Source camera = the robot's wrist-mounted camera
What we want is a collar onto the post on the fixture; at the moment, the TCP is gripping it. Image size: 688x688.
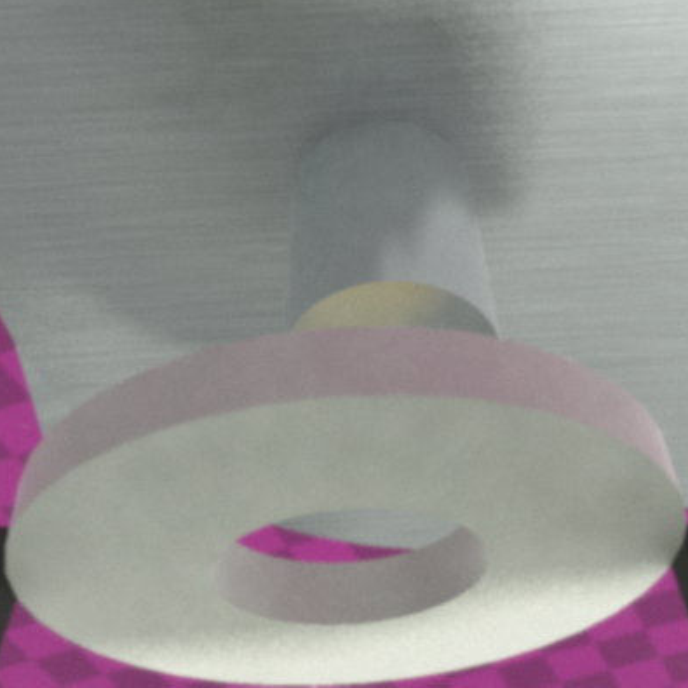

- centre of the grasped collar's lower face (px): (346, 507)
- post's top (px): (391, 366)
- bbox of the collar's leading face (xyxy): [22, 323, 665, 626]
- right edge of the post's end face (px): (503, 363)
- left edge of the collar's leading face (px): (29, 529)
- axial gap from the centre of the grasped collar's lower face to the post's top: 15 mm
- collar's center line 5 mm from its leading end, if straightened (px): (347, 563)
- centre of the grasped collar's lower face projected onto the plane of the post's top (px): (346, 372)

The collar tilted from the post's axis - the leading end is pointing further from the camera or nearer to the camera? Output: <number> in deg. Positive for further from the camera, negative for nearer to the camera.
-12

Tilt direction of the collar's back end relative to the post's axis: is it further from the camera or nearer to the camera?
further

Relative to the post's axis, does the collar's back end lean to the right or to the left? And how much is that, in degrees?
right, 3°

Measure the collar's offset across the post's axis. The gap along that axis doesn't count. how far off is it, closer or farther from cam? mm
farther, 1 mm

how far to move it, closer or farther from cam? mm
closer, 1 mm
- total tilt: 12°
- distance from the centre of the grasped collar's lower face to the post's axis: 5 mm
